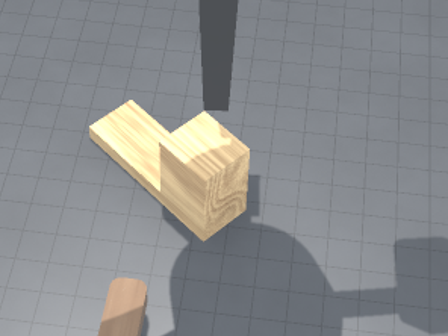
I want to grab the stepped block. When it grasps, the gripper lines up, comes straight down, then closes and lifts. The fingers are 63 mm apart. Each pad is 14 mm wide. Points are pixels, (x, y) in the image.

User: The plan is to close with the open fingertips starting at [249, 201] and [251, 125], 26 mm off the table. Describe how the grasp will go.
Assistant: It slips out as the fingers close.
